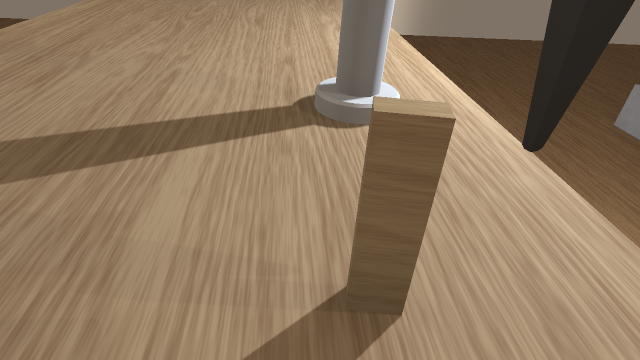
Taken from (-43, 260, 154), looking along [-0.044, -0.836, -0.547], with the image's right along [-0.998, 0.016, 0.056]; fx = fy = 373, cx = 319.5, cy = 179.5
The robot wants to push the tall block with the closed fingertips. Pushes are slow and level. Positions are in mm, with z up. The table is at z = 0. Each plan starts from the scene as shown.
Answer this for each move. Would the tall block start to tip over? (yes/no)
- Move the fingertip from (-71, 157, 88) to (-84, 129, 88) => yes
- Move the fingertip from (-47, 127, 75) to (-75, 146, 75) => yes
